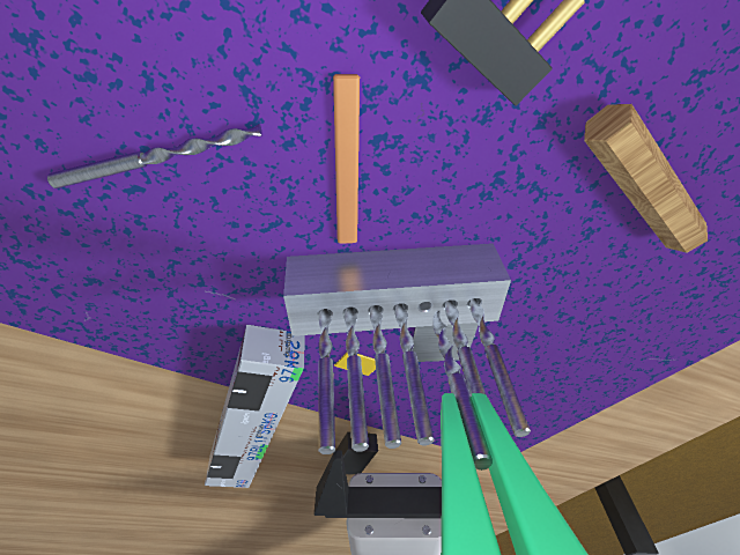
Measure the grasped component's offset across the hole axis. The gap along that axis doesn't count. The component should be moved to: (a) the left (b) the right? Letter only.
a

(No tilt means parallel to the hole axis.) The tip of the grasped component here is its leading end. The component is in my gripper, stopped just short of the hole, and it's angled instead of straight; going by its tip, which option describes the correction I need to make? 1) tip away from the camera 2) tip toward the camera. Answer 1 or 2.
2

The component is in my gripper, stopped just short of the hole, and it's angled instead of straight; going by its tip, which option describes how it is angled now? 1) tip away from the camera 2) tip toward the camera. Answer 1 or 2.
1

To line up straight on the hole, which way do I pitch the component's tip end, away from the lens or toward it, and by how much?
Toward the lens, 20.6°

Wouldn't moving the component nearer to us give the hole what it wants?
Yes

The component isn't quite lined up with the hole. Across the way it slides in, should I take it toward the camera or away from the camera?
toward
